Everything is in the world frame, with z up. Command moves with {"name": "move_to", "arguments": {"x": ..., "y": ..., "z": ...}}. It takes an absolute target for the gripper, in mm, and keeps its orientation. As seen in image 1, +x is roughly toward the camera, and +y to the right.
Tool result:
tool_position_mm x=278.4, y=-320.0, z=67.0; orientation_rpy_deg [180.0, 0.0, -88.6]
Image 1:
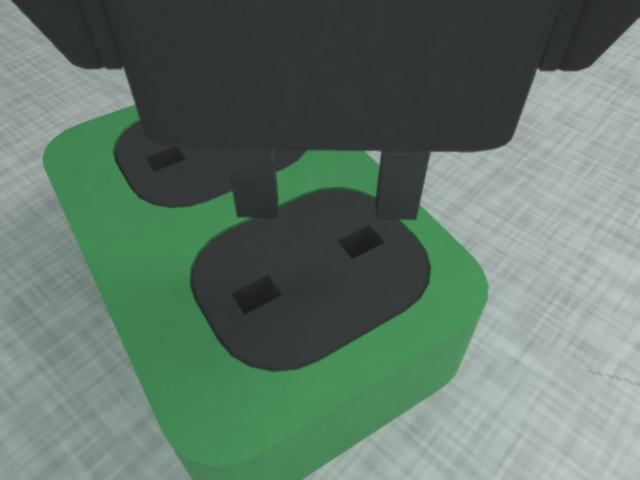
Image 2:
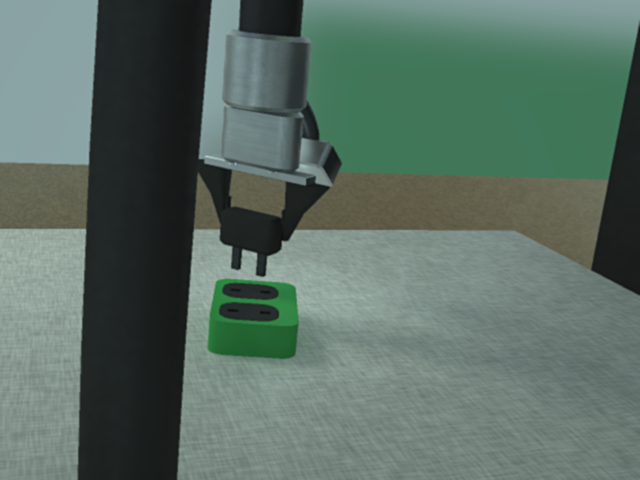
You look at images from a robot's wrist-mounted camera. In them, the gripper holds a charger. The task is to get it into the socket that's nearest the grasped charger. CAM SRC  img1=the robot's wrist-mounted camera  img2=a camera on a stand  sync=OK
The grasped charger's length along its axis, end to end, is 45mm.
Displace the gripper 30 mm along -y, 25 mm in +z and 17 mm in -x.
{"name": "move_to", "arguments": {"x": 261.4, "y": -350.0, "z": 92.0}}
